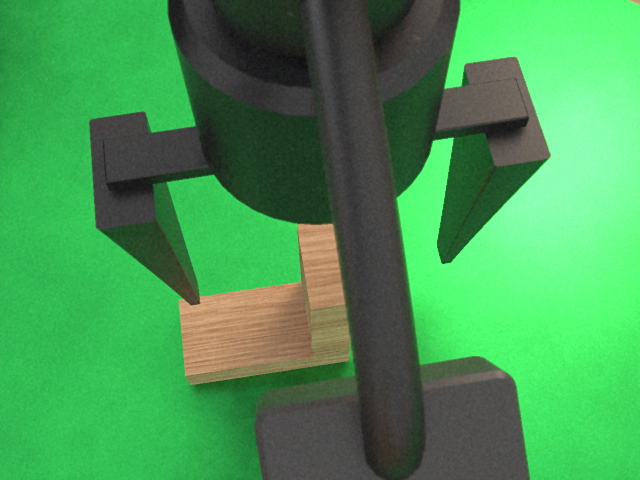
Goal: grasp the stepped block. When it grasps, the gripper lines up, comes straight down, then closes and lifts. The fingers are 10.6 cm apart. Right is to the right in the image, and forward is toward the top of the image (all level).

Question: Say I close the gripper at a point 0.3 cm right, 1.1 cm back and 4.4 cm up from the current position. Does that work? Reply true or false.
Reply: false
